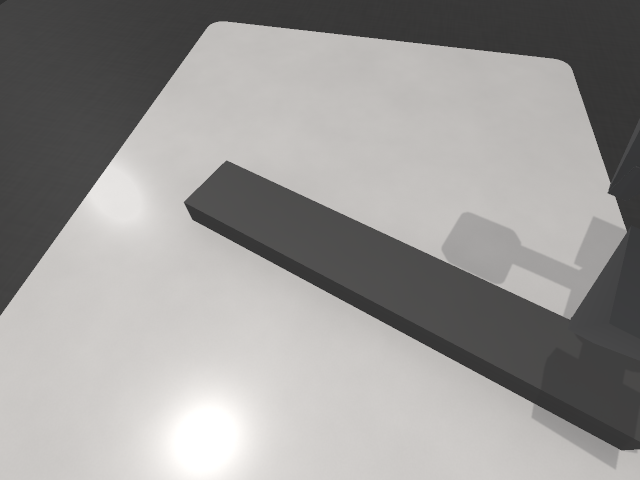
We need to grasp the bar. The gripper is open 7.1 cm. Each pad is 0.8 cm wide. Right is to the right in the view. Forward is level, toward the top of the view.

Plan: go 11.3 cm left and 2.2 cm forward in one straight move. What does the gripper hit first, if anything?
Nothing
